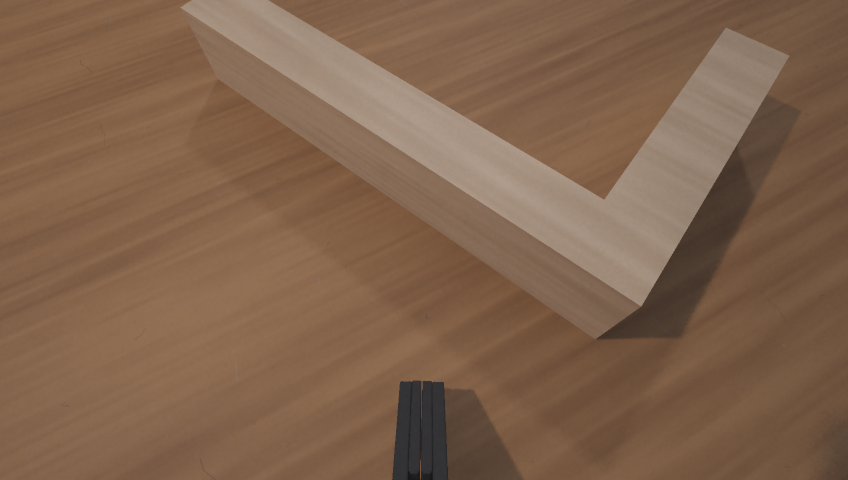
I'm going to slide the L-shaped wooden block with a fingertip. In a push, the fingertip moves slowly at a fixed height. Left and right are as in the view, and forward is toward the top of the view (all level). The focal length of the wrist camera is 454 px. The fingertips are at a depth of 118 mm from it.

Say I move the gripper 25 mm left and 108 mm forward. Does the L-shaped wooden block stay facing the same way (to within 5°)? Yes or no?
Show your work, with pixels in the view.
The push goes from [421, 401] to [352, 90].
In the view, it goes mostly up.
The center of mass is at [489, 146]. Projected to the push's height, it's at [486, 162].
The push's line passes left of the center of mass.
Pushing up, left of the center of mass, turns it clockwise.
Answer: No
